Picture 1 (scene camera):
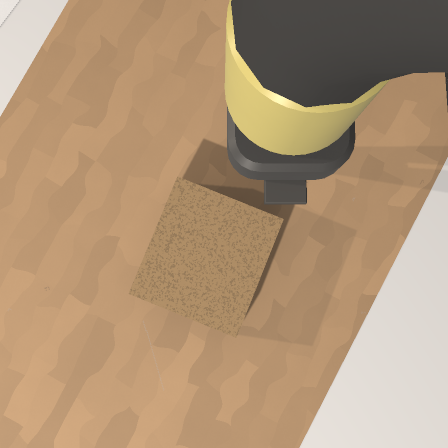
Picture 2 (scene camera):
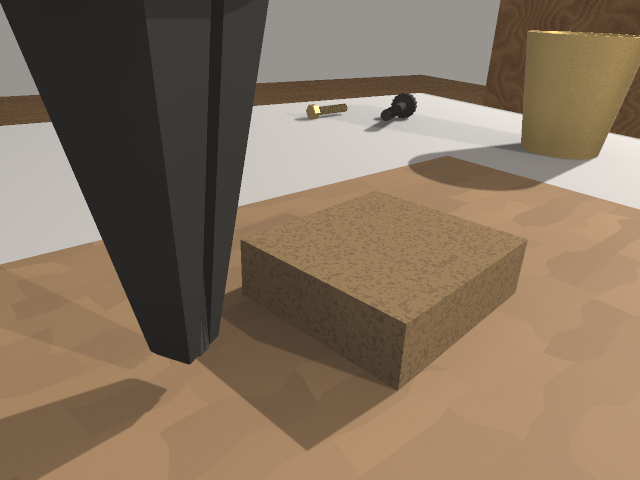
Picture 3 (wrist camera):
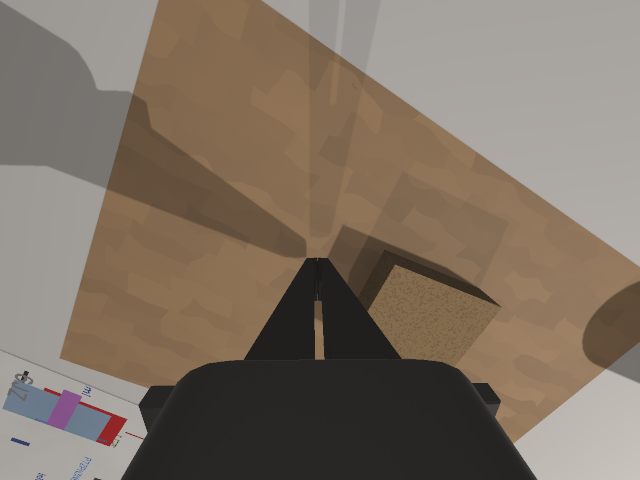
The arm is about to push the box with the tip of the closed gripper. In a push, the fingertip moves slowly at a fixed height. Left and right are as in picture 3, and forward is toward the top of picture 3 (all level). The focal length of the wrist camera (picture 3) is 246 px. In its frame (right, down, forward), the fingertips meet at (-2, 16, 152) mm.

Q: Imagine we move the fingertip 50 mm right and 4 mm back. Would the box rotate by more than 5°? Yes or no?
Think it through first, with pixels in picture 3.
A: The push goes from (317, 266) to (397, 270).
In picture 3, it goes mostly right.
The center of mass is at (413, 319).
The push's line passes above the center of mass.
Pushing right, above the center of mass, turns it clockwise.
Answer: Yes

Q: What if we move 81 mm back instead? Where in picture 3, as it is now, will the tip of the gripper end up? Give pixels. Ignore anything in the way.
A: (317, 366)

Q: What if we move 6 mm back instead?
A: (317, 275)
